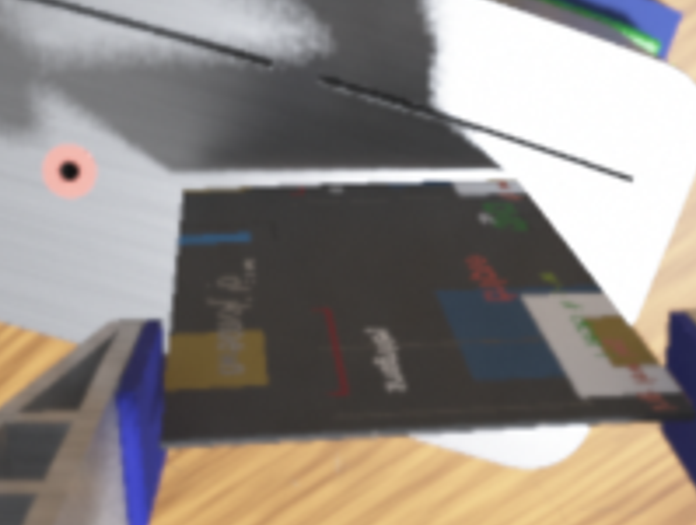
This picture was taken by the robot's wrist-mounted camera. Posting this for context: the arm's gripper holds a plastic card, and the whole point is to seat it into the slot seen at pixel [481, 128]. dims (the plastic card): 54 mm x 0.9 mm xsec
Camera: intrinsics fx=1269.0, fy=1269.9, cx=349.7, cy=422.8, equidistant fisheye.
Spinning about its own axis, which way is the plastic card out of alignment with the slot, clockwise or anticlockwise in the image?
It's out anticlockwise.
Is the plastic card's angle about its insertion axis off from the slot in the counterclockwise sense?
Yes.
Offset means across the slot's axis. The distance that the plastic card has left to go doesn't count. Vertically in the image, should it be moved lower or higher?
Higher
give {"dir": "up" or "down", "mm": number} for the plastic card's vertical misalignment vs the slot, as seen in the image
{"dir": "down", "mm": 8.1}
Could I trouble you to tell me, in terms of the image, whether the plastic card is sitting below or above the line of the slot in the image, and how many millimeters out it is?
Below, 8.1 mm
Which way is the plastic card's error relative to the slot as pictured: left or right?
Left
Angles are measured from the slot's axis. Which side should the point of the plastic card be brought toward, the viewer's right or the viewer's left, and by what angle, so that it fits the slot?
The viewer's right, 5°
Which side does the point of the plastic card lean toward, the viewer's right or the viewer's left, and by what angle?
The viewer's left, 5°
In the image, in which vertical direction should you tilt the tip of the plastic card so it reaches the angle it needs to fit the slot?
Down
